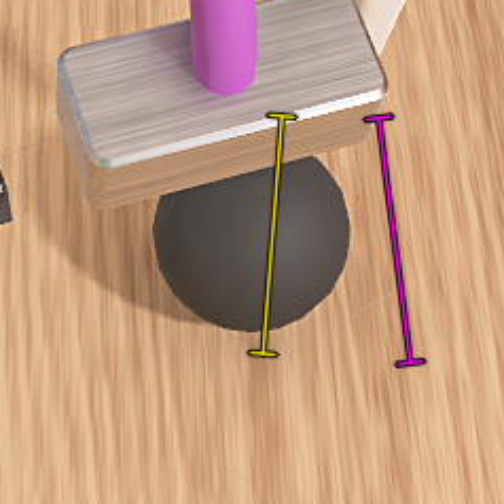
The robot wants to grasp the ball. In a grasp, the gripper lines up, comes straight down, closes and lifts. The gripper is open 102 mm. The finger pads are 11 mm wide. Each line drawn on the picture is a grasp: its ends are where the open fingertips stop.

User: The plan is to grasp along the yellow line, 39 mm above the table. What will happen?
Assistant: It's held firmly, and lifts cleanly.
